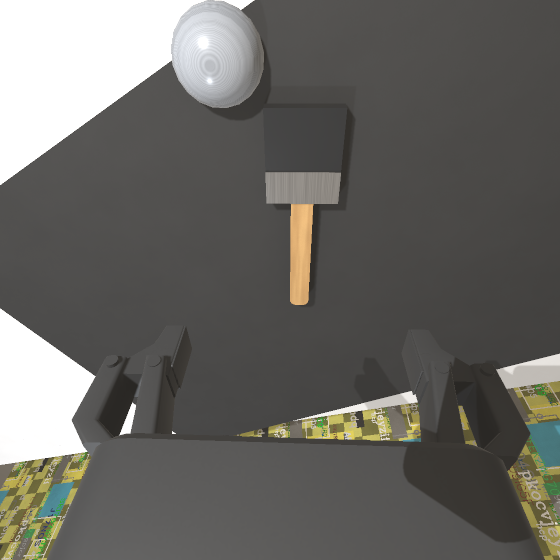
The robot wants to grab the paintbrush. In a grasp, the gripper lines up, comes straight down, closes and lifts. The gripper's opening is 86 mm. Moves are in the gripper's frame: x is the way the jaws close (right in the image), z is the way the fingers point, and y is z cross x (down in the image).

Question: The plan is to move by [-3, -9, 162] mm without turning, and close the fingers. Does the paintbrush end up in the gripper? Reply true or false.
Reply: false

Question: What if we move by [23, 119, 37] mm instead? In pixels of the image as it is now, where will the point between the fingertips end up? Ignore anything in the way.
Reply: [328, 415]

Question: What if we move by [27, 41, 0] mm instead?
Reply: [352, 399]

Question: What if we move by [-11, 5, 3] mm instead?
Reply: [269, 342]

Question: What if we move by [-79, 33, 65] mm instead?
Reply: [165, 292]

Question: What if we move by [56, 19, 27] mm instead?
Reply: [411, 325]

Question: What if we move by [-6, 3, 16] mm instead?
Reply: [282, 315]

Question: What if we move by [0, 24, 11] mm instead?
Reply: [295, 356]
